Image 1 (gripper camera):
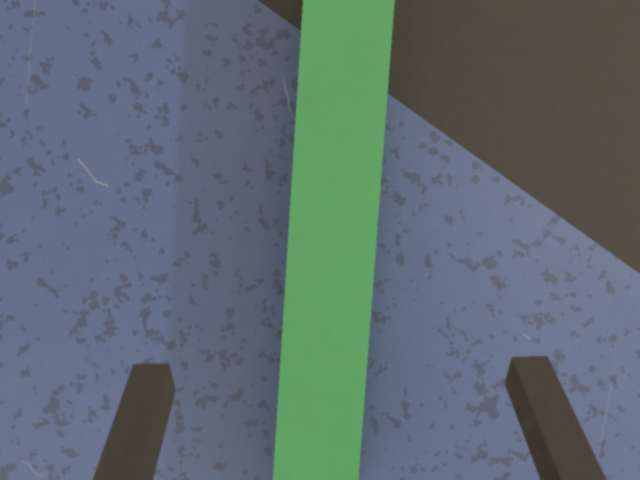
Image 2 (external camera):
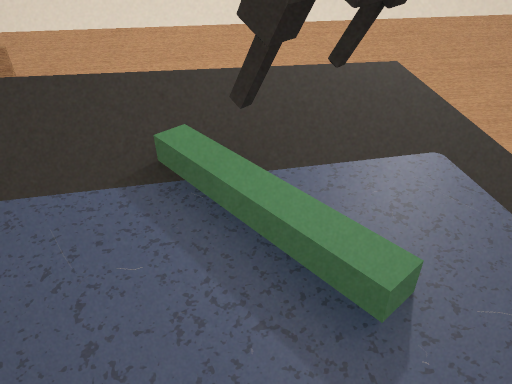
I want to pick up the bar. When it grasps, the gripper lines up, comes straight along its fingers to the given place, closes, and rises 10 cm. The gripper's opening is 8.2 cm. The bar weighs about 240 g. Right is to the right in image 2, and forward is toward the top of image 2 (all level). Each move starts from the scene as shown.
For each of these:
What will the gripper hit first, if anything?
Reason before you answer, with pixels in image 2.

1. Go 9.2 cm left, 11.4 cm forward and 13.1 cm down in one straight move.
Path of the gripper's tip: (292, 80) to (190, 168)
Height above the table: 11.9 cm to -1.2 cm
After 17.6 cm, a finger hits the table at (233, 147).
Answer: The table

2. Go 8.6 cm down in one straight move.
Path of the gripper's tip: (292, 80) to (288, 195)
Height above the table: 11.9 cm to 3.3 cm
Nothing is in the way.
Answer: Nothing

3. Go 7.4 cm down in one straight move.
Path of the gripper's tip: (292, 80) to (288, 181)
Height above the table: 11.9 cm to 4.5 cm
Nothing is in the way.
Answer: Nothing
